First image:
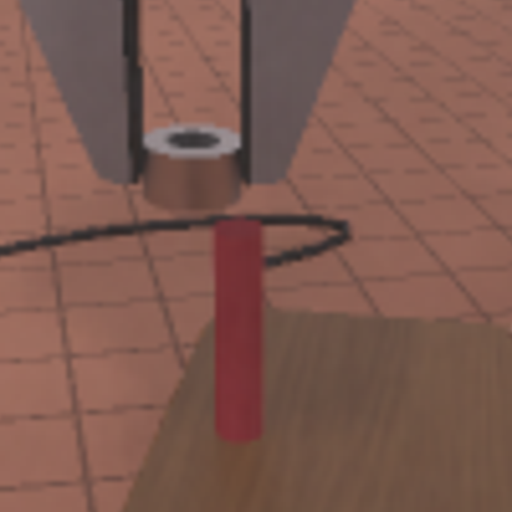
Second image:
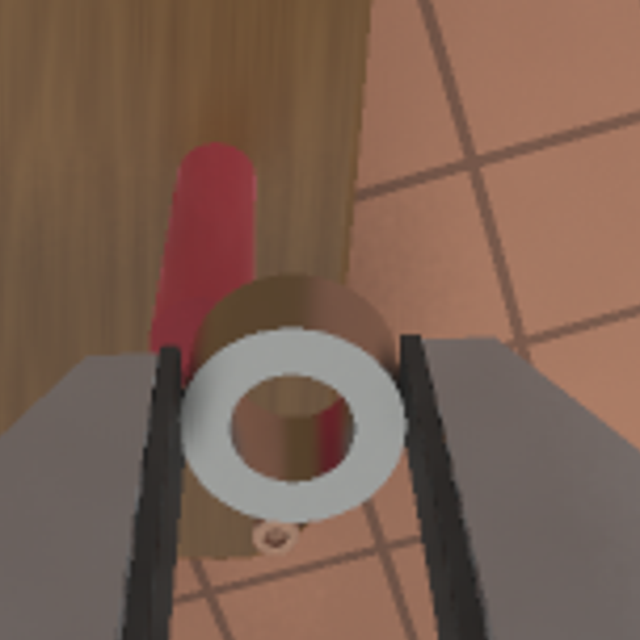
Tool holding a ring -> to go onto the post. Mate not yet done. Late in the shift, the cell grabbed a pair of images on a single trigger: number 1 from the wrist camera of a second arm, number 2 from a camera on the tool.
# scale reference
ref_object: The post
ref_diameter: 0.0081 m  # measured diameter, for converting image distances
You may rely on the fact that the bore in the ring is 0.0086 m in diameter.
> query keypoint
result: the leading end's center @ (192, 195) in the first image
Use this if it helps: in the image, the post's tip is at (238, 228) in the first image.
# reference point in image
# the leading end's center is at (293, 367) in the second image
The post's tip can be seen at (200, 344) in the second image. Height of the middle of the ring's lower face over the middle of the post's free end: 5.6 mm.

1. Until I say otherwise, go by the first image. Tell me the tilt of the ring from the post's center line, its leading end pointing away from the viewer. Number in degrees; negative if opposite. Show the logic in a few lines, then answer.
If it were straight, the ring would be seen about 69° from end-on
It's seen about 69° from end-on
Its rear end leans 69 - 69 = 0°
Answer: 0
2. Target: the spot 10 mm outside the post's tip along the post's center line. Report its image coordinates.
(238, 168)
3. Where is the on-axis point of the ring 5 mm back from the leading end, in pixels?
(192, 165)
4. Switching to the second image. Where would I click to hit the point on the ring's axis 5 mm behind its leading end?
(293, 400)
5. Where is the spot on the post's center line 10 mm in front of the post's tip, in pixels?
(195, 406)
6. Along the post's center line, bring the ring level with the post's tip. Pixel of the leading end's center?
(292, 334)
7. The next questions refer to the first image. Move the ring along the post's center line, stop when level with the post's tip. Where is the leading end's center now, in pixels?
(193, 228)
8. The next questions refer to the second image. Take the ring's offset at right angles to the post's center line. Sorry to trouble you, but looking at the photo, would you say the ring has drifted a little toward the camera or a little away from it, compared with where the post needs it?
toward
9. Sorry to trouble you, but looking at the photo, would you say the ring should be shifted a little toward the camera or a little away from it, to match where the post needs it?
away
